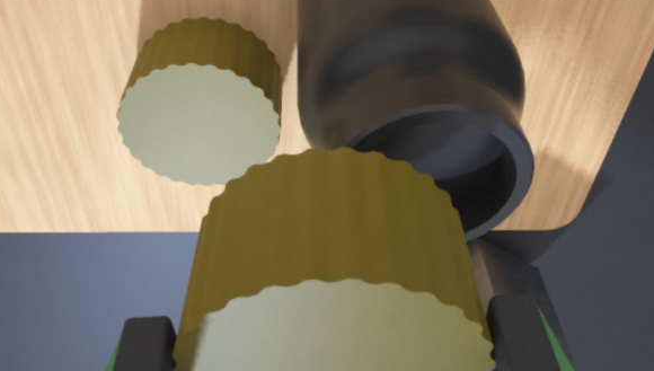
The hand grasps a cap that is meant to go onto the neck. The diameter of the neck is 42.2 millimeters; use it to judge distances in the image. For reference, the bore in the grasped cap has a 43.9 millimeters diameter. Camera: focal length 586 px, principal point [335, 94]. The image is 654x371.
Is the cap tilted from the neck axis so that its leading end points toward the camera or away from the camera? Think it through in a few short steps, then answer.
Leading end at [331, 245]
20 mm back along its center line: [333, 343]
If it were straight, that would be at [336, 345]
The difference has a component of 2.1 px toward the camera
At about 3.33 px/mm, that's 2.1 / 3.33 = 0.6 mm
Its tail end leans asin(0.6 / 20) = 2° that way, so its leading end points away from the camera
=> Away

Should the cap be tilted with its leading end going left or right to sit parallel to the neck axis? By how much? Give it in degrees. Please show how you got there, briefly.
Leading end at [331, 245]
20 mm back along its center line: [333, 343]
If it were straight, that would be at [336, 345]
The difference has a component of 2.9 px left
At about 6.12 px/mm, that's 2.9 / 6.12 = 0.5 mm
Its tail end leans asin(0.5 / 20) = 1° that way, so its leading end points right
=> Left, 1°

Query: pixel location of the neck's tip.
[432, 187]

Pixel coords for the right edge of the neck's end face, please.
[531, 173]

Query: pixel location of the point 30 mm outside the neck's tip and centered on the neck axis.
[465, 322]

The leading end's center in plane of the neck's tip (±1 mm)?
No

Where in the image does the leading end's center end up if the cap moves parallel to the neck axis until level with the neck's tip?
[328, 201]
